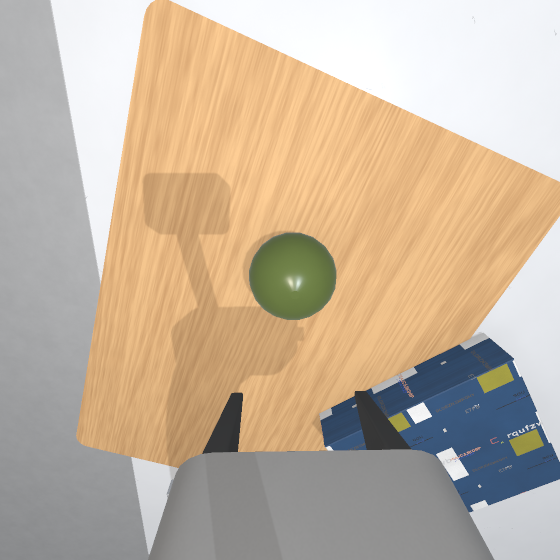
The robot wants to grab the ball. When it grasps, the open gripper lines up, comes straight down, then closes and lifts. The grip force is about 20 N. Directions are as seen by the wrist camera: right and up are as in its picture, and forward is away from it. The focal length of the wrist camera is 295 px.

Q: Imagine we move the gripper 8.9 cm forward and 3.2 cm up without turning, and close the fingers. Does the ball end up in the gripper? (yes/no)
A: no
